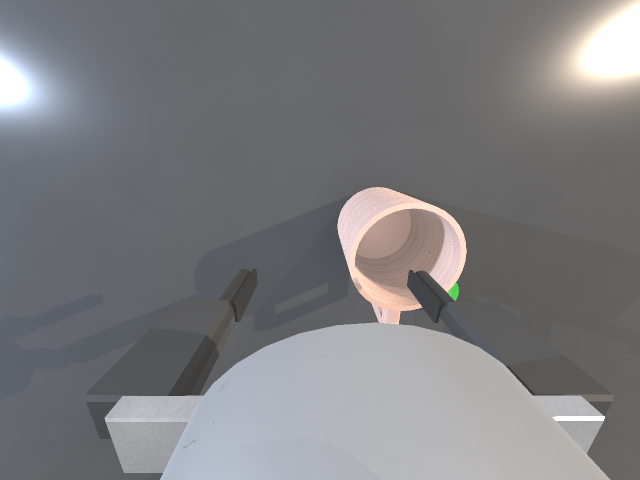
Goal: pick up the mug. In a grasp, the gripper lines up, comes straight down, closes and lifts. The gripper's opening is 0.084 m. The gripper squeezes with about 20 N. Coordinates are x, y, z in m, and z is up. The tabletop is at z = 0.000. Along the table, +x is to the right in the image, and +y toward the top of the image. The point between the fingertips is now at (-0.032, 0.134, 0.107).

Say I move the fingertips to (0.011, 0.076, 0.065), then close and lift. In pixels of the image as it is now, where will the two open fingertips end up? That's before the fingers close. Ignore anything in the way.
(330, 317) and (434, 318)

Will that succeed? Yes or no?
Yes

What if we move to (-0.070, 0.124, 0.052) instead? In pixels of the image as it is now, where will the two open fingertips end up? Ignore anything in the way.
(225, 256) and (333, 257)

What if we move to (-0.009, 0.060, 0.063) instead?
(304, 333) and (406, 333)

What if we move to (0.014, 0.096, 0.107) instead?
(339, 332) and (476, 332)

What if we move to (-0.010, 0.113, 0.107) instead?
(298, 307) and (441, 308)
